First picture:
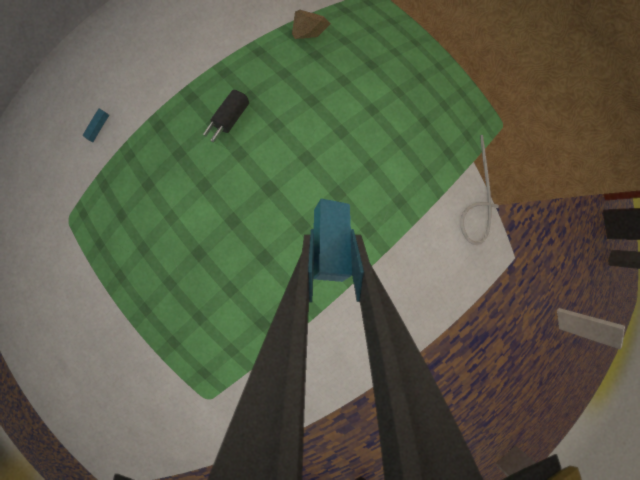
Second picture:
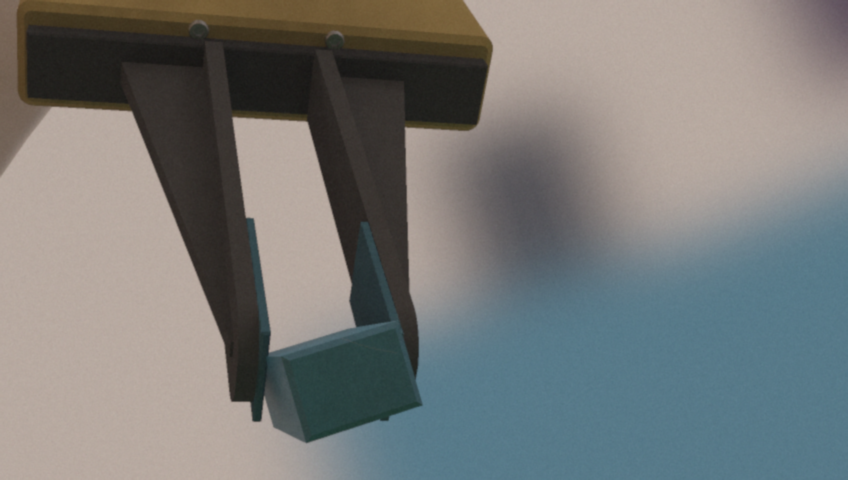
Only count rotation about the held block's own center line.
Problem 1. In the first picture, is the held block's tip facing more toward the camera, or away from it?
away

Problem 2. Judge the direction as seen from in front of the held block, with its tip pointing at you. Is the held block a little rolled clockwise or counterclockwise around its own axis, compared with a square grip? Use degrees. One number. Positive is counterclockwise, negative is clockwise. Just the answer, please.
+17
